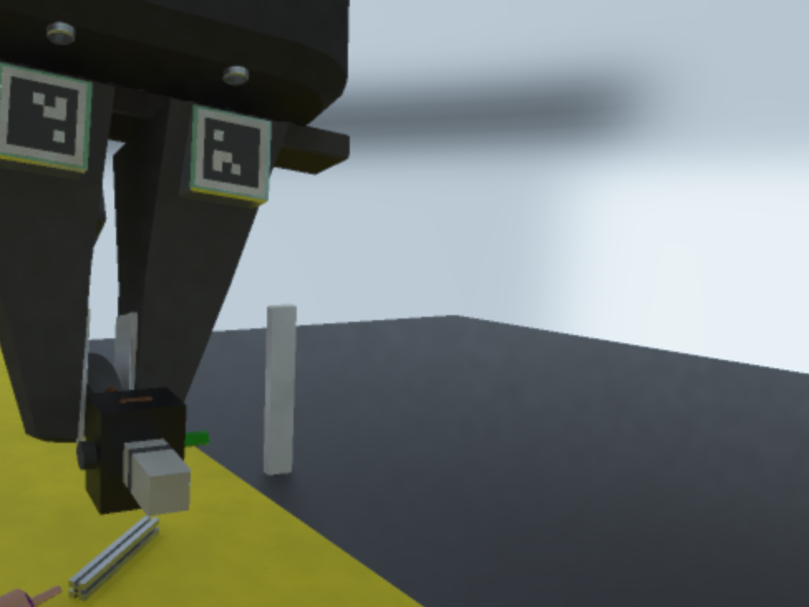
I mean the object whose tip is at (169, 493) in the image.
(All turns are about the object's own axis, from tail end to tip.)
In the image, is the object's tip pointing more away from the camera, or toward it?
Toward
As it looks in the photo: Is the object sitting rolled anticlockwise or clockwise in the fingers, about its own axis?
Anticlockwise
